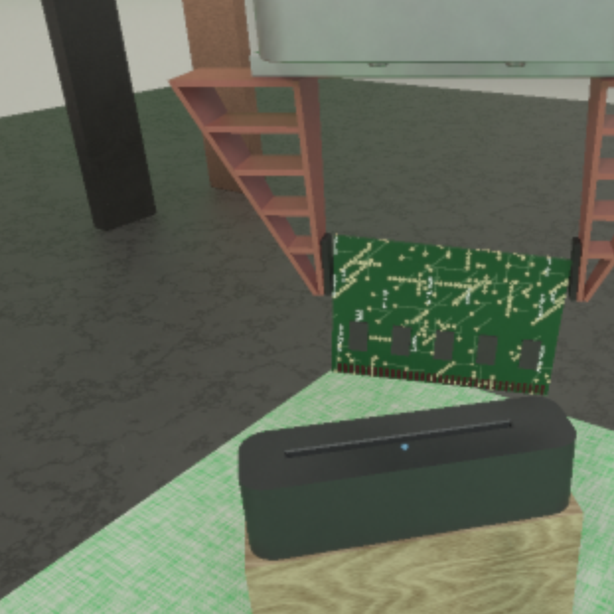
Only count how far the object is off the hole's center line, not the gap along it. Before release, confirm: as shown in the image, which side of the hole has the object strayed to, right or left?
Right
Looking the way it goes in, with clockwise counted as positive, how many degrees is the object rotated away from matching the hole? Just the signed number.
+17
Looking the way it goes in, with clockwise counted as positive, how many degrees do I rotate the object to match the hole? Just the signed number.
-17
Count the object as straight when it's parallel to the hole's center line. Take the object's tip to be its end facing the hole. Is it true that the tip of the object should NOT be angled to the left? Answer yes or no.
yes
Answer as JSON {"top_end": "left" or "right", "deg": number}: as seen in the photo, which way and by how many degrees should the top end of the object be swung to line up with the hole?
{"top_end": "left", "deg": 5}
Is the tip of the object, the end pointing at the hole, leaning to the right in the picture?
No
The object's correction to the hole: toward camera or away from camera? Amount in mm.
Toward camera, 14 mm.
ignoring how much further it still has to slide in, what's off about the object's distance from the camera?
it's too far
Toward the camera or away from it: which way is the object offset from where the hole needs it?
Away
